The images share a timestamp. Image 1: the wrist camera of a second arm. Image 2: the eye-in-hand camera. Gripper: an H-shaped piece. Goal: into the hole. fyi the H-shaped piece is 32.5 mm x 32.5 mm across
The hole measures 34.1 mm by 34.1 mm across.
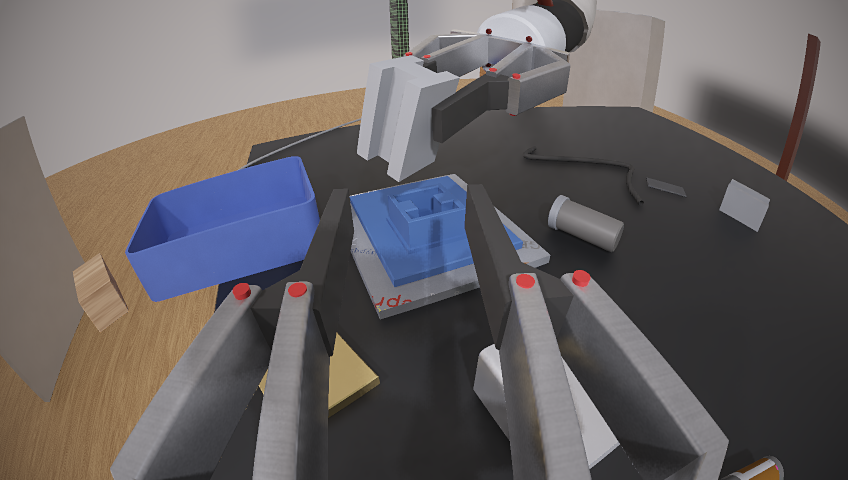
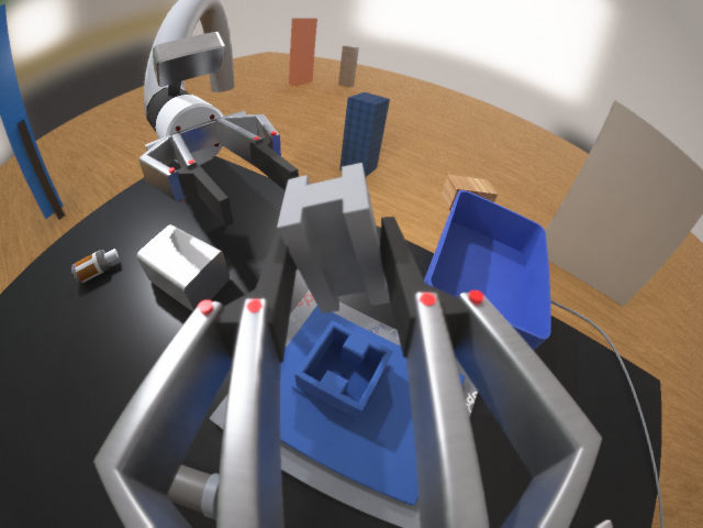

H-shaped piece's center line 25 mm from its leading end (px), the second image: [341, 246]
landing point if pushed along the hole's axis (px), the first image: [400, 217]
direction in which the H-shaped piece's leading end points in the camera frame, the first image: [-0.22, 0.65, 0.72]
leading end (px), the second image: [353, 281]
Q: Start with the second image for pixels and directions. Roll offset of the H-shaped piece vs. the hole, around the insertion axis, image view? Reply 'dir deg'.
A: ccw 30.0
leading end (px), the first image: [396, 157]
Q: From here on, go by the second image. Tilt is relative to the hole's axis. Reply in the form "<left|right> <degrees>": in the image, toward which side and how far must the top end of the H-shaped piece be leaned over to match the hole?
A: right 18.8
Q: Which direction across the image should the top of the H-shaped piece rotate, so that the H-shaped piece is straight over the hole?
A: Right
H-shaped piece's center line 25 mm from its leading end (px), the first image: [404, 120]
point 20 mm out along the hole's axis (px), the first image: [425, 174]
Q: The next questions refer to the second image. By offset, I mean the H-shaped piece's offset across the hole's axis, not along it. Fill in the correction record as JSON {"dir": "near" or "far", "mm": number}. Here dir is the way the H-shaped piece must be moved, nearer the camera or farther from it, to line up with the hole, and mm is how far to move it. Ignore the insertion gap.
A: {"dir": "near", "mm": 26.2}
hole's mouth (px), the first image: [426, 200]
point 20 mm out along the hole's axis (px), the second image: [349, 348]
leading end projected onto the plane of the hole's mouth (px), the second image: [345, 322]
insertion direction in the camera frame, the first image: [0.02, 0.82, 0.57]
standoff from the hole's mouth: 40.9 mm
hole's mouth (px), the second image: [345, 363]
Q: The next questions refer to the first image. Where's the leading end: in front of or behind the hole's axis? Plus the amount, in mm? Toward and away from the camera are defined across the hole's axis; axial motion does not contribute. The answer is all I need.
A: 20.1 mm in front
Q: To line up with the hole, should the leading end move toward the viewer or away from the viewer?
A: away
